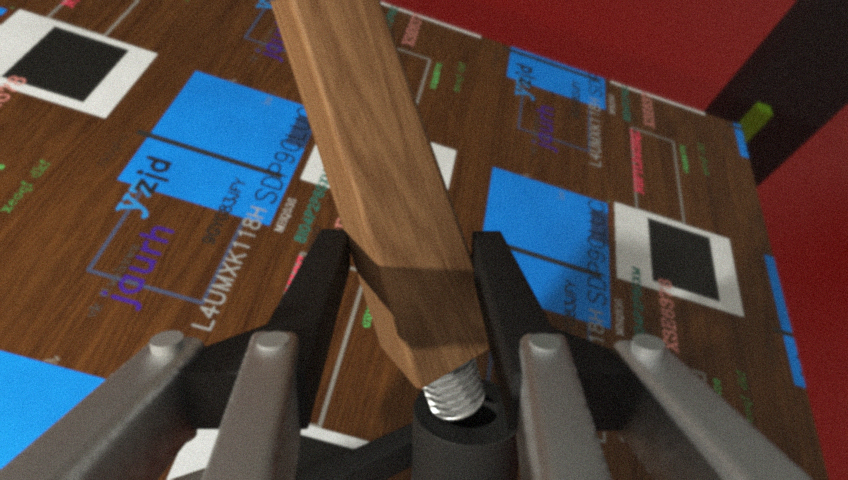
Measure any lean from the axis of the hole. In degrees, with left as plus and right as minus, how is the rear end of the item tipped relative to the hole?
+16°

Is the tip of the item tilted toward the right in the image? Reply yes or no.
yes

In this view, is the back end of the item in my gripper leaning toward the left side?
Yes

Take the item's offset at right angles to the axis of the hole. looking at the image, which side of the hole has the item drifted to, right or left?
left

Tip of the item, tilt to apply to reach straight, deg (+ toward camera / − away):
9°

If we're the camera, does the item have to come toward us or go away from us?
away from us

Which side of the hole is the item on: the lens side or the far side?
the lens side
